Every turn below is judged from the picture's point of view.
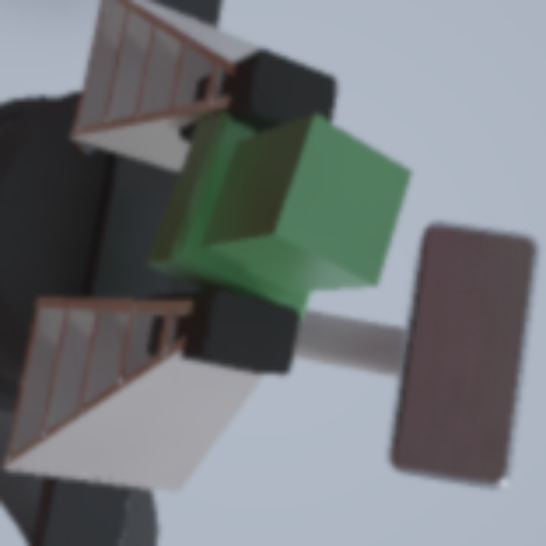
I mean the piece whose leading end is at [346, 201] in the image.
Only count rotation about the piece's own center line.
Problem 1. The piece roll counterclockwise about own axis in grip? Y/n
No

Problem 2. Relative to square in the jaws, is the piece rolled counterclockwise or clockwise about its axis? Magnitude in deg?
10° clockwise
